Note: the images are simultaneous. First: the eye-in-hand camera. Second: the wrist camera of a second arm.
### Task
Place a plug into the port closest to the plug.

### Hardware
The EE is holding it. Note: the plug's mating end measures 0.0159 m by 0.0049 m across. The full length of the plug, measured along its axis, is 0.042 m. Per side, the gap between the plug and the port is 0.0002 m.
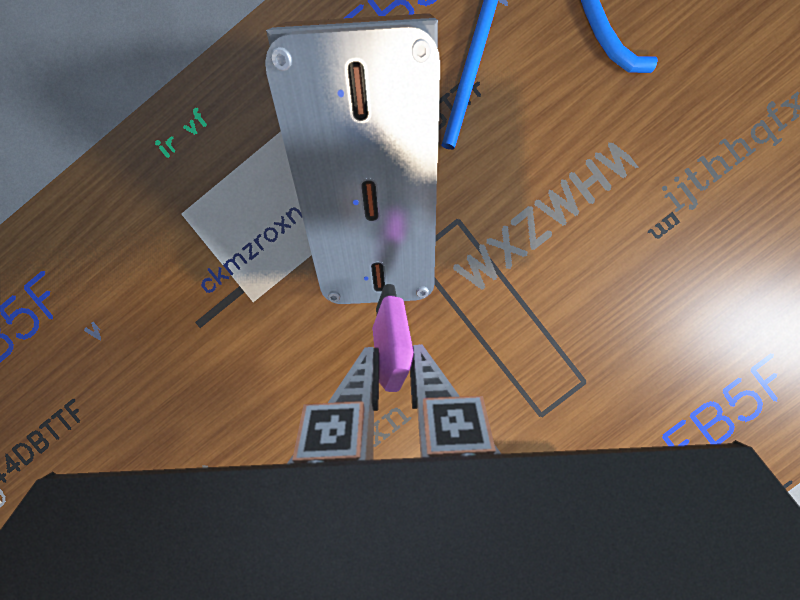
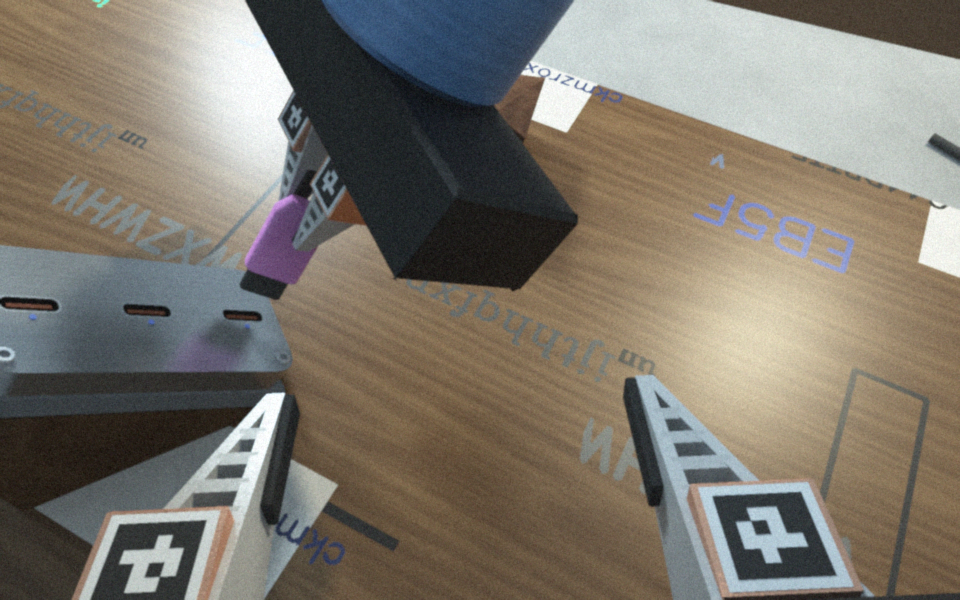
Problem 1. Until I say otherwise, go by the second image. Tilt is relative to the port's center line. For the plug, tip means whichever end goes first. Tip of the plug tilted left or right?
Right
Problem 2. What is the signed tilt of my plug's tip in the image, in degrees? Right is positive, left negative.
3°
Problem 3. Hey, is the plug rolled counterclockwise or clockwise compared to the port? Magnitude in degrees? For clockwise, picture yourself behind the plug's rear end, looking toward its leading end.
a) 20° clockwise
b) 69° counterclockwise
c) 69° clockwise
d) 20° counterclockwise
a
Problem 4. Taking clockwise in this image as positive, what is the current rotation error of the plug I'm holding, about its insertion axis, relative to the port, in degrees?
+20°
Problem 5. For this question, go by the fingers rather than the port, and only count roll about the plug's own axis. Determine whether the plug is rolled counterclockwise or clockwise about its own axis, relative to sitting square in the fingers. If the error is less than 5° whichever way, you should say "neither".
clockwise
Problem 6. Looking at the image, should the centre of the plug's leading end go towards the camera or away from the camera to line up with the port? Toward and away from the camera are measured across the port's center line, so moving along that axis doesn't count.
towards
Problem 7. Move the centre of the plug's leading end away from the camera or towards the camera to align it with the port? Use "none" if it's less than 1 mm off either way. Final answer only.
towards
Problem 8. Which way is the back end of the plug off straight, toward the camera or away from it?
Away from the camera, by 5°.
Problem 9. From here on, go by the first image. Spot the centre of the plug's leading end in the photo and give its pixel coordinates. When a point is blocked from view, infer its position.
(385,298)
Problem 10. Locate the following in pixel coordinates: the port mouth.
(378,277)
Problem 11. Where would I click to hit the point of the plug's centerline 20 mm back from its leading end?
(390,332)
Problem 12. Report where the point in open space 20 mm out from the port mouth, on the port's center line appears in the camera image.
(377,308)
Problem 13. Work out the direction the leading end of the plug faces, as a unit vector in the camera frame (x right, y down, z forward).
[-0.12, -0.66, 0.74]
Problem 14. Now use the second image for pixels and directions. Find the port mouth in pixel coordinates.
(242,315)
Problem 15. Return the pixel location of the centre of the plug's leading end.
(259,291)
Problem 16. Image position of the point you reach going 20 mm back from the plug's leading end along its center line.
(282,251)
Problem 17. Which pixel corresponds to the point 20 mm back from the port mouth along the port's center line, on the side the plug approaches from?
(266,280)
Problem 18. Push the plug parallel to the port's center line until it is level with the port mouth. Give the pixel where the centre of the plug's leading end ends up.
(247,310)
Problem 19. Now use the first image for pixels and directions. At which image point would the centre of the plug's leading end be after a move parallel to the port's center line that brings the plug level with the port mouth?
(385,282)
